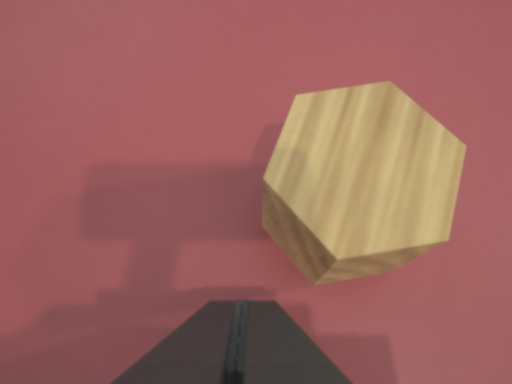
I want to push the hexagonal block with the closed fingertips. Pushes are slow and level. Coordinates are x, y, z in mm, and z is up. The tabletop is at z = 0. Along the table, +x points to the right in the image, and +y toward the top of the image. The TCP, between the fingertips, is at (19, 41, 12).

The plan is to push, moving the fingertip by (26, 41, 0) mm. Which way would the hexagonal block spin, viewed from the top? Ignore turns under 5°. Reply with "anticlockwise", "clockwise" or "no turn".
clockwise

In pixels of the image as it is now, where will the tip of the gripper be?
(325, 187)

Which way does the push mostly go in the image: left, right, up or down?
up

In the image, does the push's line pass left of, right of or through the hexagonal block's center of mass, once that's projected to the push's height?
Left of it

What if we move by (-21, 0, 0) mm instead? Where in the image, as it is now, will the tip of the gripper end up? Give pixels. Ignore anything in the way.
(165, 326)
